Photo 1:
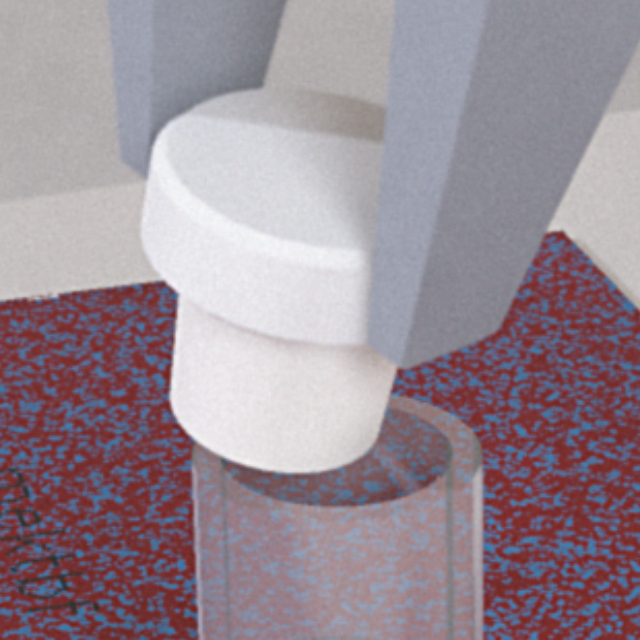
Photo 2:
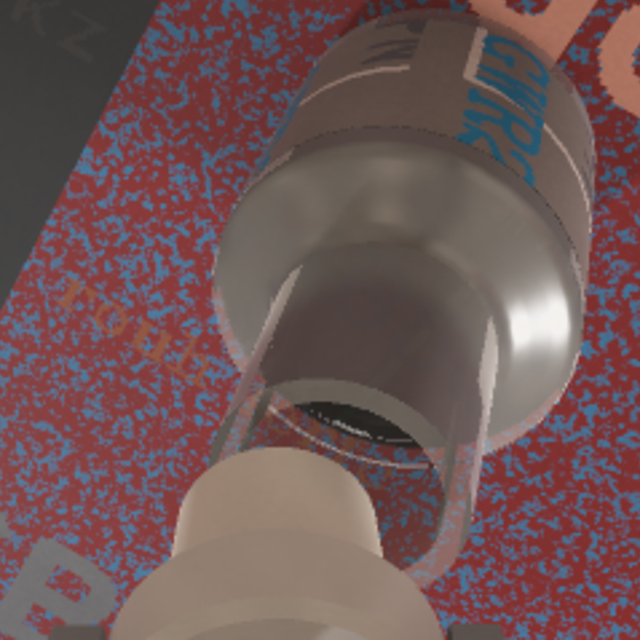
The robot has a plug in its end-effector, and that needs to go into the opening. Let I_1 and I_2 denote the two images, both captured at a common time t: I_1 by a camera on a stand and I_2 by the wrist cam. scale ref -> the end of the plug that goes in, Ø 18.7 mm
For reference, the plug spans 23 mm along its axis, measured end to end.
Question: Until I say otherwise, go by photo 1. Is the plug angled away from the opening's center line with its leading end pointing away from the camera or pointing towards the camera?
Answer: Away

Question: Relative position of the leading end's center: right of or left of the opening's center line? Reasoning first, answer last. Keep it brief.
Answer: Leading end at (275, 408), opening at (336, 452)
Gap along the axis ≈ 3.1 mm
Pushed straight in, it lands at (276, 442)
Its miss has a component of 60.0 px left
Scale that way ≈ 12.26 px/mm
Offset = 60.0 / 12.26 = 4.9 mm
Answer: Left

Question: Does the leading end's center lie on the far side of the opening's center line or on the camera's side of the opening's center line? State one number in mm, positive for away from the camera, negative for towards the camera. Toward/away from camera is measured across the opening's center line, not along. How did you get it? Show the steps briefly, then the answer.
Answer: Photo 1: leading end at (275, 408), opening at (336, 452)
Photo 2: leading end at (276, 530), opening at (337, 493)
Let g be the gap along the axis, d the offset away from photo 1's camera, and s the offset to the right in photo 1
s ≈ -4.9 mm
In photo 1 it looks 3.6 mm out along the axis: 0.89 g + 0.45 d + 0.01 s = 3.6
In photo 2 it looks -4.1 mm across the axis (right is positive): -0.87 d + 0.49 s = -4.1
Solving: g = 3.1 mm, d = 2.0 mm
Answer: +2.0

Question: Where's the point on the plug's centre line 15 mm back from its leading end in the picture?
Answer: (303, 255)

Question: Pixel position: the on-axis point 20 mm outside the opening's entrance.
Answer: (331, 225)

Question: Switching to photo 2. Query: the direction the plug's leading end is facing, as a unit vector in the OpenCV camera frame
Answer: [-0.01, -0.33, 0.94]

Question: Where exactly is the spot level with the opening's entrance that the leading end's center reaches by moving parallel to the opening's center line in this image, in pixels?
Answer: (285, 506)
